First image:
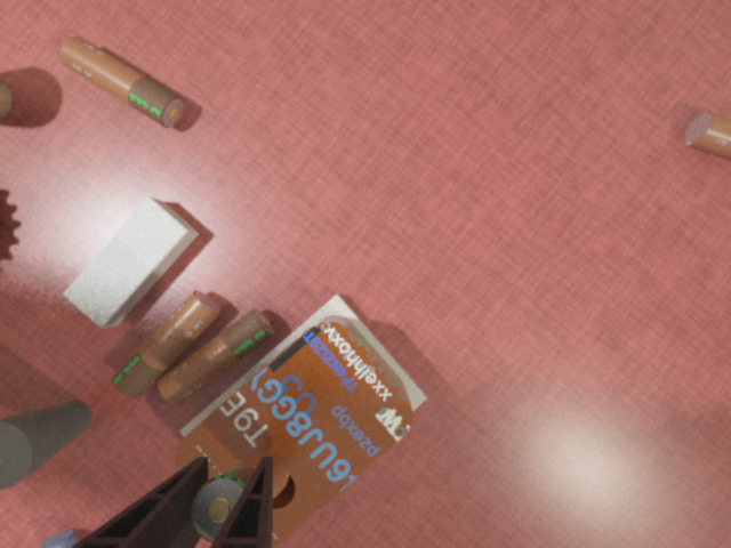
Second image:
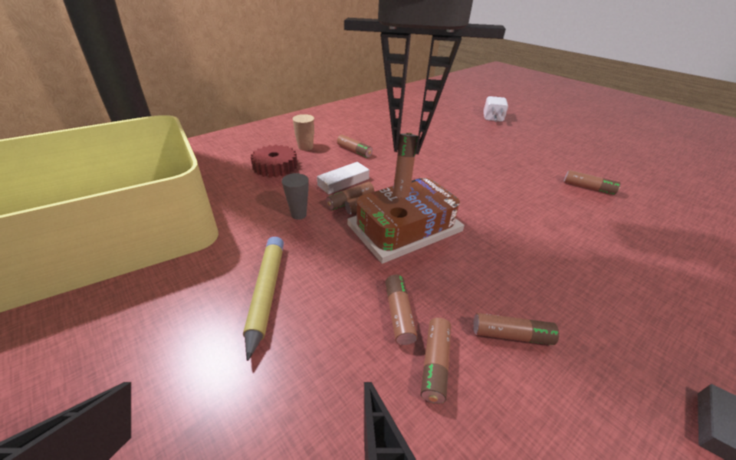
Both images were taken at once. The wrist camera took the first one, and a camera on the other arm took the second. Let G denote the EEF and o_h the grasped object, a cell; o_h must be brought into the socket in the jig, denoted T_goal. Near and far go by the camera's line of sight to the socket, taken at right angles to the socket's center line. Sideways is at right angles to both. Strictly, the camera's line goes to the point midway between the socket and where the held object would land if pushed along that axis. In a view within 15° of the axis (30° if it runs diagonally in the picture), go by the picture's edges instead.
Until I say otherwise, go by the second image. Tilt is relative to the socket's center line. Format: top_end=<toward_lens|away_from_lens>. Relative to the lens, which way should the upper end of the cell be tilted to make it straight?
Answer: top_end=toward_lens
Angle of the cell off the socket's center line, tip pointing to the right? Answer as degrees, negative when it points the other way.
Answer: -1
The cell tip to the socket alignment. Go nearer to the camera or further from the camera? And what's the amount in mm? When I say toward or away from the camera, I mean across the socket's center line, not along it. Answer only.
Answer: Nearer, 10.6 mm
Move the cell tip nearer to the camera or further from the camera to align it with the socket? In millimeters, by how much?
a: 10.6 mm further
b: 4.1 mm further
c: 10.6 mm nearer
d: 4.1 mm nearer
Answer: c
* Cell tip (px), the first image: [268, 473]
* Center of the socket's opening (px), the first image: [275, 489]
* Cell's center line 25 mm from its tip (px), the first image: [249, 487]
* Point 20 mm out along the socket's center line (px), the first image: [262, 521]
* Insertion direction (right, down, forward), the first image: [0.00, 0.01, 1.00]
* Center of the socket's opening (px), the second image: [398, 212]
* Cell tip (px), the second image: [400, 195]
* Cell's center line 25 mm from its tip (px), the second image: [404, 166]
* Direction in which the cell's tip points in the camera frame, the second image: [-0.08, 0.92, 0.38]
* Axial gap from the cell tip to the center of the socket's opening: 10.0 mm
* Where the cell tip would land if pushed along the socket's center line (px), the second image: [399, 205]
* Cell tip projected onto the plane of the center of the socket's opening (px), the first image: [274, 460]
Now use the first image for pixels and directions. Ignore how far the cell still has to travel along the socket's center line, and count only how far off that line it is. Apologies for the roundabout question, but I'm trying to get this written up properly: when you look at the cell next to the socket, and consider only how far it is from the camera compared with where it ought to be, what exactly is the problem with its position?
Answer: It's too close to the camera
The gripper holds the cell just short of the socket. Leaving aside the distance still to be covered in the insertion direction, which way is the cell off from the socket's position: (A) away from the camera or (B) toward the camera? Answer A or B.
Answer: B
